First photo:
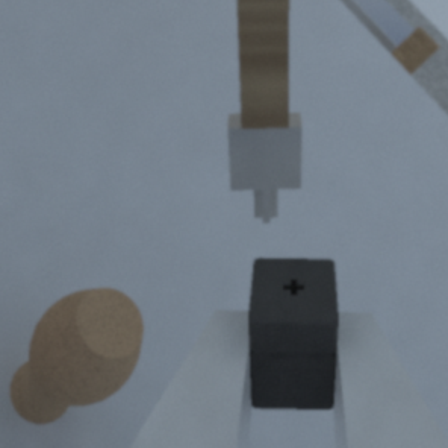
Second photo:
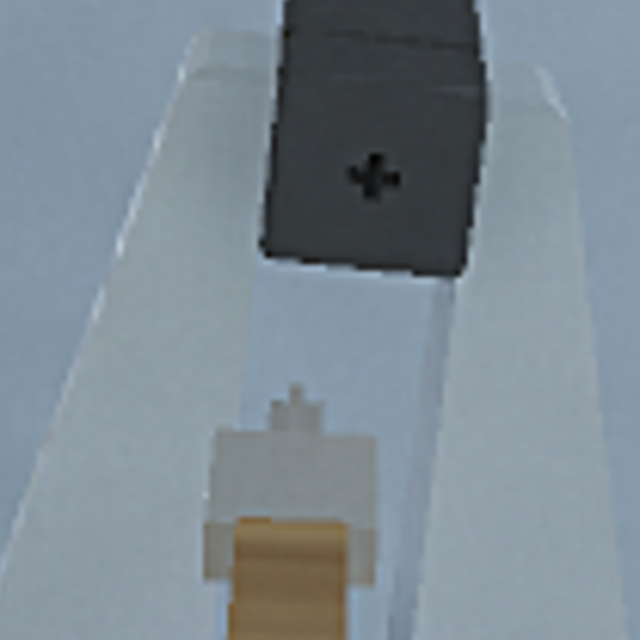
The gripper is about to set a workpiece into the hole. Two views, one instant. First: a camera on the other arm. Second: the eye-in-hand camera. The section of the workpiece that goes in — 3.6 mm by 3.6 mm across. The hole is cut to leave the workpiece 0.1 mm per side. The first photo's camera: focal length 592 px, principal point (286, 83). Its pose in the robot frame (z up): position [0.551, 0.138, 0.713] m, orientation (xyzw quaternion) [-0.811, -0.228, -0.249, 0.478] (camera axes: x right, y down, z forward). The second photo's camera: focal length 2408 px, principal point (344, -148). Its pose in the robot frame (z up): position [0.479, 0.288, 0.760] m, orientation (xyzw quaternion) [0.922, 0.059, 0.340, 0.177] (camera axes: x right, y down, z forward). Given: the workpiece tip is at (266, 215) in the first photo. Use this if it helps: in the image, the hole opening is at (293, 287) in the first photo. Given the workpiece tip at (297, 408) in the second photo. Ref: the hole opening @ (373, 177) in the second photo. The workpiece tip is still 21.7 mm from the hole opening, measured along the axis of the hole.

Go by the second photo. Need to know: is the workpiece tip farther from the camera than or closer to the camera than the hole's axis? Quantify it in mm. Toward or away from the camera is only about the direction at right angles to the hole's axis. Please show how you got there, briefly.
The second photo: tip at (297, 408), hole at (373, 177)
The first photo: tip at (266, 215), hole at (293, 287)
Let g be the gap along the axis, d the offset away from the second photo's camera, and s the offset to the right in the second photo
s ≈ -5.0 mm
In the second photo it looks 14.9 mm out along the axis: 0.42 g + 0.91 d + 0.03 s = 14.9
In the first photo it looks 10.2 mm out along the axis: 0.7 g - 0.71 d + 0.07 s = 10.2
Solving: g = 21.7 mm, d = 6.5 mm
So: 6.5 mm farther

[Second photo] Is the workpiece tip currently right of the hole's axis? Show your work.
Tip at (297, 408), hole at (373, 177)
Gap along the axis ≈ 21.7 mm
Pushed straight in, it lands at (303, 258)
Its miss has a component of 68.6 px left
Scale that way ≈ 13.58 px/mm
Offset = 68.6 / 13.58 = 5.1 mm
So: No

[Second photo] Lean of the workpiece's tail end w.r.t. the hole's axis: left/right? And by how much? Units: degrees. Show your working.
Tip at (297, 408)
20 mm back along its center line: (288, 587)
If it were straight, that would be at (288, 587)
The difference has a component of 0.0 px right
At about 17.39 px/mm, that's 0.0 / 17.39 = 0.0 mm
Its tail end leans asin(0.0 / 20) = 0° that way
So: 0°
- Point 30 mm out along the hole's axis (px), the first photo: (295, 144)
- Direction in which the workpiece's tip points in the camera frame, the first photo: [0.00, 0.90, 0.44]
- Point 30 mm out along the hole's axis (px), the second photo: (377, 383)
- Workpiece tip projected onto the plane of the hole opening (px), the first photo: (267, 318)
